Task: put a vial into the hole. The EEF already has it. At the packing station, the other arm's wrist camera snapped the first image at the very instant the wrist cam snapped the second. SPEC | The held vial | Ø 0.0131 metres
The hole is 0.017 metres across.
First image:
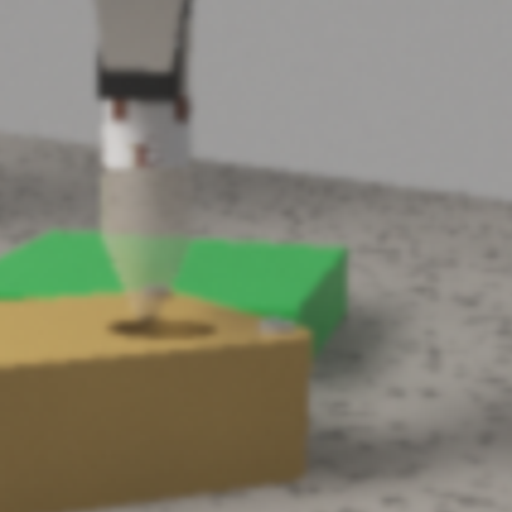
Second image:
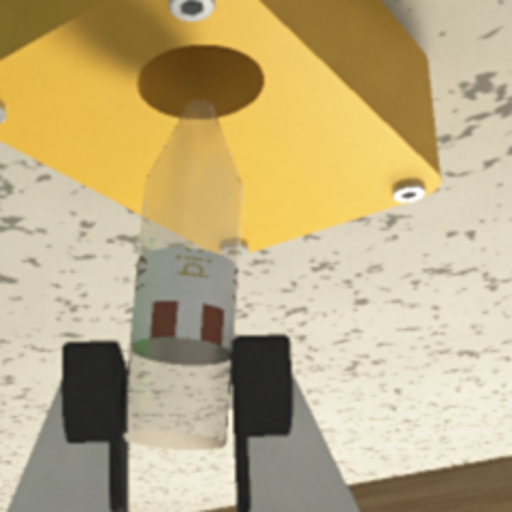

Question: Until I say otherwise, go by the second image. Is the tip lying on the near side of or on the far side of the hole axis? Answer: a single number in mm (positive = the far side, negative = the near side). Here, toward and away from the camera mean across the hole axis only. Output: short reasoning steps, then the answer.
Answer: The second image: tip at [200, 106], hole at [200, 84]
The first image: tip at [147, 317], hole at [162, 329]
Let g be the gap along the axis, d the offset away from the second image's camera, and s the offset to the right in the second image
s ≈ -0.1 mm
In the second image it looks 2.8 mm out along the axis: 0.83 g + 0.55 d = 2.8
In the first image it looks -2.4 mm across the axis (right is positive): -1.0 d - 0.06 s = -2.4
Solving: g = 1.8 mm, d = 2.4 mm
Answer: 2.4

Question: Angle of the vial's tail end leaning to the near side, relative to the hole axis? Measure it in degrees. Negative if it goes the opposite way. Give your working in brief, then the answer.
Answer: Tip at [200, 106]
30 mm back along its center line: [183, 318]
If it were straight, that would be at [208, 316]
The difference has a component of 2.7 px to the far side
At about 2.65 px/mm, that's 2.7 / 2.65 = 1.0 mm
Its tail end leans asin(1.0 / 30) = 2° that way, so its tip points to the near side
Answer: -2
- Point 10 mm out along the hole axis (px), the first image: [164, 264]
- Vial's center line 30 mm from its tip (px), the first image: [148, 122]
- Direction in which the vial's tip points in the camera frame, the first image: [-0.01, 1.00, -0.01]
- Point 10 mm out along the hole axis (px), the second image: [203, 152]
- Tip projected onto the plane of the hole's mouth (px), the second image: [200, 95]
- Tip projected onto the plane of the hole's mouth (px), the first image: [146, 328]

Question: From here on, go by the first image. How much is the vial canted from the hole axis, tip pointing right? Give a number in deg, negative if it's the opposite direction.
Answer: 2

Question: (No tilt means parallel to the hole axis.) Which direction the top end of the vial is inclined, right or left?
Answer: It is inclined to the left.
